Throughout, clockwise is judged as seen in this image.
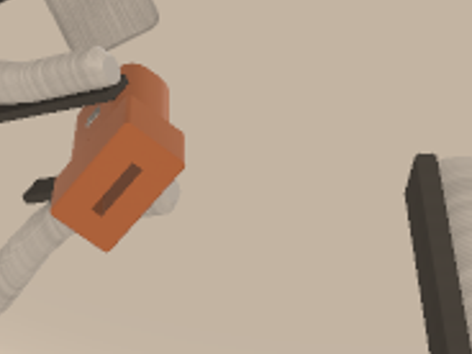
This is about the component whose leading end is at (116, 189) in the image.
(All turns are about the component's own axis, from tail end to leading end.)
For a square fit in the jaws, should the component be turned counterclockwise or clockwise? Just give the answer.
Clockwise
